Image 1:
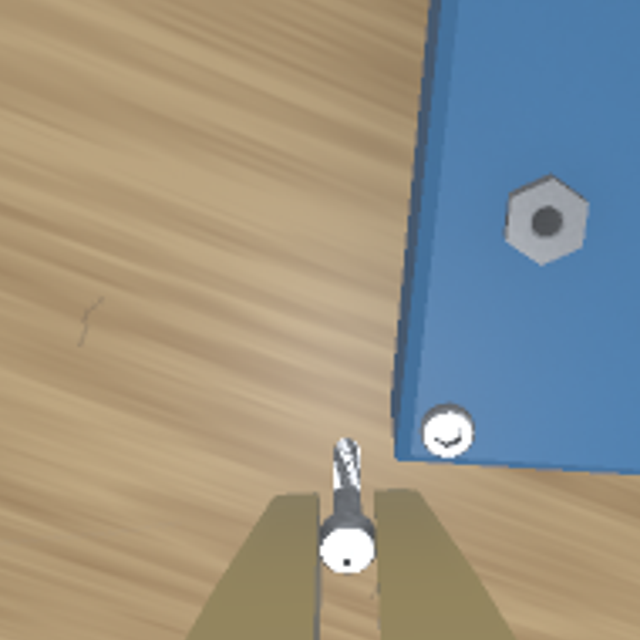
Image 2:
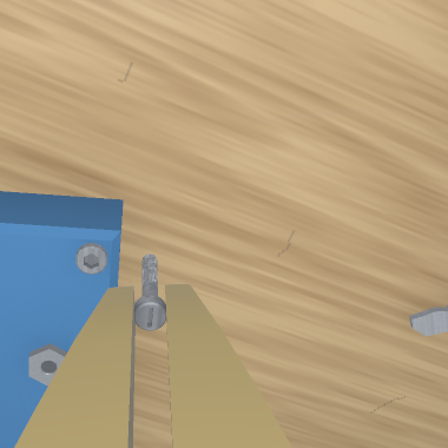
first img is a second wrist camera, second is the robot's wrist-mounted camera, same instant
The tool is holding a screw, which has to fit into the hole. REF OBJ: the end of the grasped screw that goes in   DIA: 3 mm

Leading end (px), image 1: [346, 449]
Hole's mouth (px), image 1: [547, 222]
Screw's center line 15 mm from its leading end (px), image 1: [347, 515]
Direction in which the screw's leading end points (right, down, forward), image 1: [-0.07, -0.42, 0.90]
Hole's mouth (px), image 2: [48, 367]
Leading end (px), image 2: [149, 260]
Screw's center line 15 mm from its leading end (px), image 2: [150, 297]
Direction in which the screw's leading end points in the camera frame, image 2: [-0.07, -0.42, 0.90]
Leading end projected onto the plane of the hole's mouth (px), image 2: [149, 256]
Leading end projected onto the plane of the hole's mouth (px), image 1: [346, 443]

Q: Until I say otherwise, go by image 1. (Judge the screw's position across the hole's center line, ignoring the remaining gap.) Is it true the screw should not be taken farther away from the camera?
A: Yes

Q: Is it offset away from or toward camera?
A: Away

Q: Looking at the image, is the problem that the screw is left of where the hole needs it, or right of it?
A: It's left of it.

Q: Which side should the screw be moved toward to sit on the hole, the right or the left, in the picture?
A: right

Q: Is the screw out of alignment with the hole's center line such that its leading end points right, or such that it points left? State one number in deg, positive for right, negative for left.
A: 0.0

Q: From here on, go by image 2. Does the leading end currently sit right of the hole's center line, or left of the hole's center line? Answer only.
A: Right

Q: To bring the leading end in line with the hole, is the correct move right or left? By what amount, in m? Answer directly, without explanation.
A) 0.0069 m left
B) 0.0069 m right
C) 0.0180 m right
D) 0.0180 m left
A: D

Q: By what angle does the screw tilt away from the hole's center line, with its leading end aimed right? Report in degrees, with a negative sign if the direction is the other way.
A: 0.0

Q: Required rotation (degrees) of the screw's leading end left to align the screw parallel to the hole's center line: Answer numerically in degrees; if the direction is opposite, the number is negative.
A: 0.0
